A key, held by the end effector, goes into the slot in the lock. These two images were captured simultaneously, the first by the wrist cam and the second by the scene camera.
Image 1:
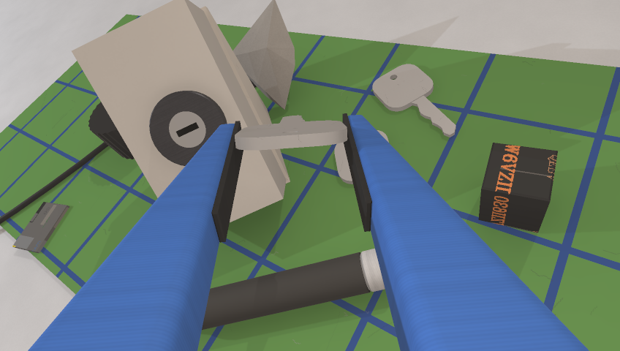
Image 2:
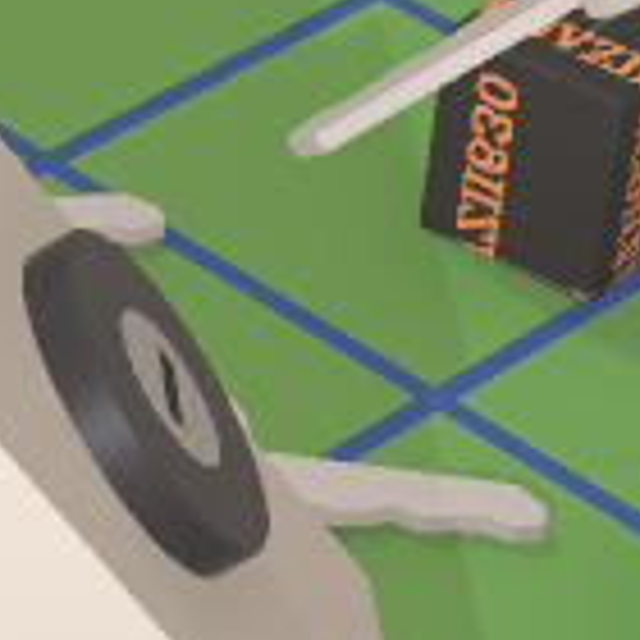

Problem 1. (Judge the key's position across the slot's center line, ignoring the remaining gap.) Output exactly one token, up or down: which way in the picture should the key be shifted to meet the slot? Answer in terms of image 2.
down
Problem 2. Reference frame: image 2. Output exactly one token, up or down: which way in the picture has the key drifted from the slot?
up
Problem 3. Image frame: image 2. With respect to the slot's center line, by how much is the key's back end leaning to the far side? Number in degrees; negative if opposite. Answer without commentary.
0
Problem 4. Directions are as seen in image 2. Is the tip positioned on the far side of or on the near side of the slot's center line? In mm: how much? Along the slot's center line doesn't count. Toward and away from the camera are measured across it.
far side, 42.1 mm
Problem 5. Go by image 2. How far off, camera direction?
42.1 mm too far from the camera.
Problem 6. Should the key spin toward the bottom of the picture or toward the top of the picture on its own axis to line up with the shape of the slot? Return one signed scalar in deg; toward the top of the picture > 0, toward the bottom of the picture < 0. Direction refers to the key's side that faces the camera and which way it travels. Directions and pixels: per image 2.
-21
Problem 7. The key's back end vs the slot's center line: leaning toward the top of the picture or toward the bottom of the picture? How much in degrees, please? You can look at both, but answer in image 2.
0 degrees
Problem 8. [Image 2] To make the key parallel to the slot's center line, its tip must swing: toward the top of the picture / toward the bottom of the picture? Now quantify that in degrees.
0 degrees
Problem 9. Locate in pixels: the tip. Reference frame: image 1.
(295, 118)
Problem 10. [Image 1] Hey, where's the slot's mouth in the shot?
(187, 129)
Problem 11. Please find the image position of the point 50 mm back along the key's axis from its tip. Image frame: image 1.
(291, 137)
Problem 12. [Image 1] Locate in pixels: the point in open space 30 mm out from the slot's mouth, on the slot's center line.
(160, 141)
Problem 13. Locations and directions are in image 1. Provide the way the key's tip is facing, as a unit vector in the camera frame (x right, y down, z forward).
[-0.03, -0.24, 0.97]
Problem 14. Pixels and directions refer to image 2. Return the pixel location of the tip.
(295, 146)
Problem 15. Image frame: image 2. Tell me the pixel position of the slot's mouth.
(170, 388)
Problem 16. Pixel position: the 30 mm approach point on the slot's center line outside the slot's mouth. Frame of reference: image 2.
(483, 209)
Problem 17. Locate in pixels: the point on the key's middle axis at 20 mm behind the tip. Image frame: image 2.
(486, 34)
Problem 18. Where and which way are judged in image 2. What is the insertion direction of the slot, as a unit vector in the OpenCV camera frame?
[-0.81, 0.50, 0.30]
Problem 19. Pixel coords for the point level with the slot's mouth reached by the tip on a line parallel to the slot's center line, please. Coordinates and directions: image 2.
(202, 200)
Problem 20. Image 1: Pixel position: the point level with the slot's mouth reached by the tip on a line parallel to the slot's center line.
(295, 115)
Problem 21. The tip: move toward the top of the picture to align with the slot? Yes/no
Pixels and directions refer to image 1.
no
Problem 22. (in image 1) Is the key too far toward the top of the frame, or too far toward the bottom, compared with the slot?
Too far toward the top
